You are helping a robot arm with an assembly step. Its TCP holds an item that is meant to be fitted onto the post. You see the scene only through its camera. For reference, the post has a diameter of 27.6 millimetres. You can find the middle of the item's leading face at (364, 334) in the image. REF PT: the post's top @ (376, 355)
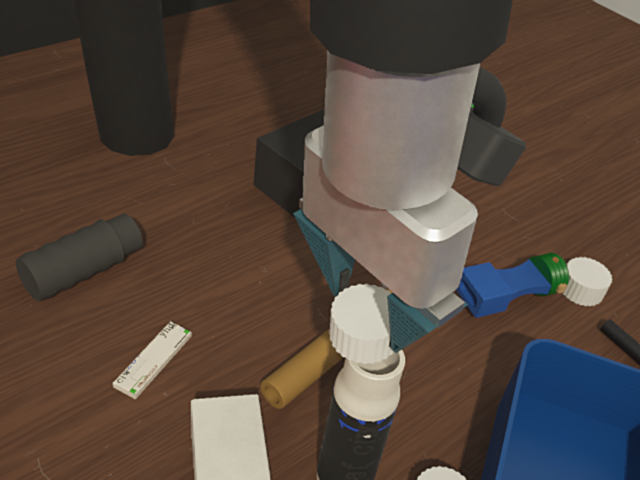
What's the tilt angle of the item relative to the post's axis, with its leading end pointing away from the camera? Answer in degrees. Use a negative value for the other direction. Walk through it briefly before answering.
If it were straight, the item would be seen about 42° from end-on
It's seen about 37° from end-on
Its tail end leans 42 - 37 = 5° toward the camera, so its leading end points away from the camera
So: 5
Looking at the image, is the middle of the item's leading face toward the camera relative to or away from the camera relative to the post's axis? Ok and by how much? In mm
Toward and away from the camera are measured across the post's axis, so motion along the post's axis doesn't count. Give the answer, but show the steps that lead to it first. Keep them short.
Leading end at (364, 334), post at (376, 355)
Gap along the axis ≈ 5.8 mm
Pushed straight on, it lands at (362, 342)
Its miss has a component of 8.9 px away from the camera
Scale that way ≈ 1.61 px/mm
Offset = 8.9 / 1.61 = 5.5 mm
So: away, 5.5 mm
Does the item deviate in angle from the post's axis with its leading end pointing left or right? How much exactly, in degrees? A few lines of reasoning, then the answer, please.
Leading end at (364, 334)
10 mm back along its center line: (366, 321)
If it were straight, that would be at (367, 320)
The difference has a component of 1.3 px left
At about 2.17 px/mm, that's 1.3 / 2.17 = 0.6 mm
Its tail end leans asin(0.6 / 10) = 3° that way, so its leading end points right
So: right, 3°
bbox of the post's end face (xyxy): [348, 334, 404, 378]
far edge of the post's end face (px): (381, 335)
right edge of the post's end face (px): (403, 362)
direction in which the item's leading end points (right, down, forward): [-0.04, 0.69, 0.72]
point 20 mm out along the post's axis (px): (383, 327)
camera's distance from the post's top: 36.3 cm
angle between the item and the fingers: 0°
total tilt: 6°
